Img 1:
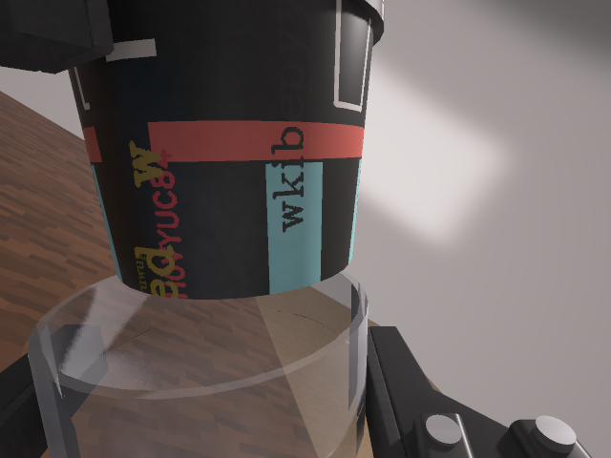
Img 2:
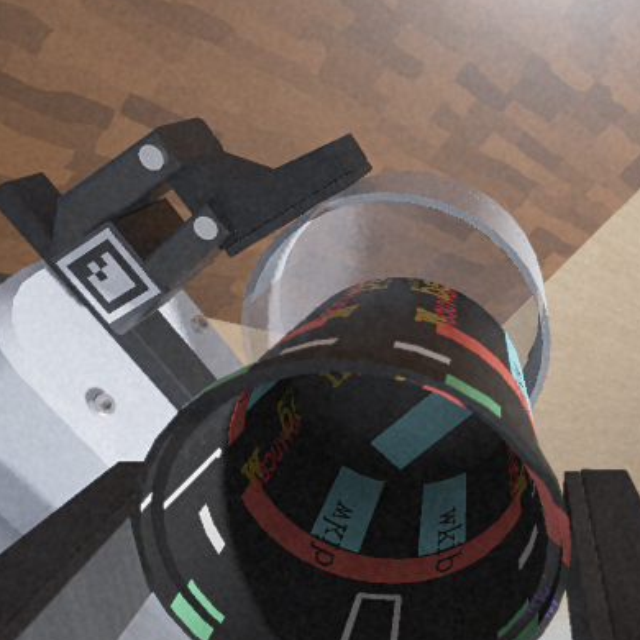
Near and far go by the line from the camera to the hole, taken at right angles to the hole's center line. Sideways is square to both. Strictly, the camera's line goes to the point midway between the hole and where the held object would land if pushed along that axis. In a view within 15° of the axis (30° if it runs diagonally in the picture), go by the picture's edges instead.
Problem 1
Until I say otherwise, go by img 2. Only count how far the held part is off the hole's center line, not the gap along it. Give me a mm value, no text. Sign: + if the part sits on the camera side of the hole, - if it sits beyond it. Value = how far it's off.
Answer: -3.0
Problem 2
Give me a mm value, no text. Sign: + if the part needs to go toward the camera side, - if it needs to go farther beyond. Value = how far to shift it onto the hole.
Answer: 3.0
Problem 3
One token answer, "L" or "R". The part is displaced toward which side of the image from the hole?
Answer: R
